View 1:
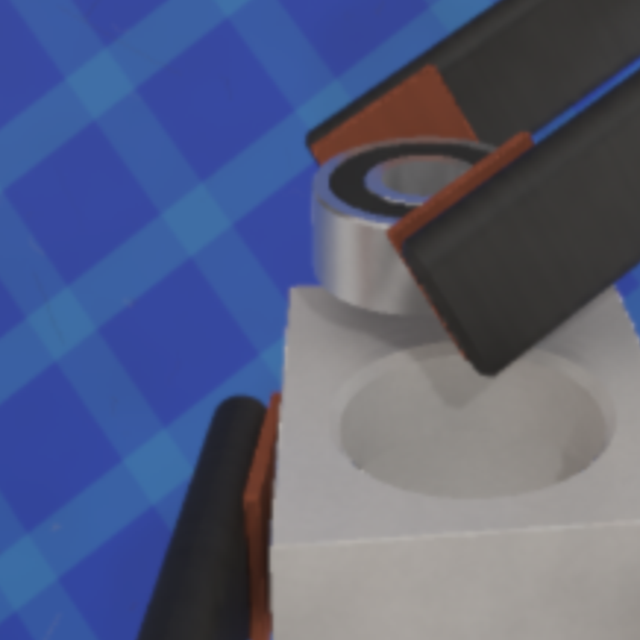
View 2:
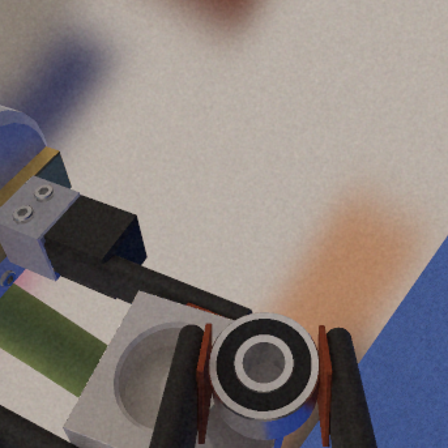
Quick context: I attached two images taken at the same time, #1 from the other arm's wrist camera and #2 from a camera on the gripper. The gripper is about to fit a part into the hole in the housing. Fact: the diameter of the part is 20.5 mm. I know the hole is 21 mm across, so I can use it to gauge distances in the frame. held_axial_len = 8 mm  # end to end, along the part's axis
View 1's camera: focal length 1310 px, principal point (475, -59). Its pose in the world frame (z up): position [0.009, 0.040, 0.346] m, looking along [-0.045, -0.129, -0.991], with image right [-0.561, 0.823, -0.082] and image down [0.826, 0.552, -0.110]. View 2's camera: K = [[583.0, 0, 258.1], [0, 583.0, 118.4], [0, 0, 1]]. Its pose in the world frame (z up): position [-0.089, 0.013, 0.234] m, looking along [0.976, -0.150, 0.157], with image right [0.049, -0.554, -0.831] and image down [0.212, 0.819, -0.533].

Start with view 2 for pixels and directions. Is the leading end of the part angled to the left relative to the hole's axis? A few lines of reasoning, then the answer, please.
Leading end at (265, 382)
10 mm back along its center line: (263, 356)
If it were straight, that would be at (265, 357)
The difference has a component of 2.0 px to the left
At about 5.56 px/mm, that's 2.0 / 5.56 = 0.4 mm
Its back end leans asin(0.4 / 10) = 2° that way, so its leading end points to the right
=> No

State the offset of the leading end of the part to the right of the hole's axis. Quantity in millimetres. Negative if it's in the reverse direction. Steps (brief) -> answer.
Leading end at (265, 382), hole at (171, 373)
Gap along the axis ≈ 4.2 mm
Pushed straight in, it lands at (265, 392)
Its miss has a component of 91.7 px to the right
Scale that way ≈ 5.09 px/mm
Offset = 91.7 / 5.09 = 18.0 mm
=> +18.0

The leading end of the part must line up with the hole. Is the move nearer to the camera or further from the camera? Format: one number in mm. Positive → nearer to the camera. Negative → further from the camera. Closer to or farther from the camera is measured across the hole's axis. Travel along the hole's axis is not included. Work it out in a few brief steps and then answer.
View 2: leading end at (265, 382), hole at (171, 373)
View 1: leading end at (424, 259), hole at (472, 411)
Let g be the gap along the axis, d the offset away from view 2's camera, and s the offset to the right in view 2
s ≈ 18.0 mm
In view 2 it looks -6.5 mm out along the axis: 0.45 g + 0.88 d - 0.14 s = -6.5
In view 1 it looks 13.2 mm out along the axis: 0.86 g - 0.28 d + 0.43 s = 13.2
Solving: g = 4.2 mm, d = -6.7 mm
=> -6.7

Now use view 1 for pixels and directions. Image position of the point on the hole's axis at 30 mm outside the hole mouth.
(471, 43)

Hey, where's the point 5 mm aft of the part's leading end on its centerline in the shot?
(424, 209)

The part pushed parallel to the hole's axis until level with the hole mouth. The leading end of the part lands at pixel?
(425, 301)
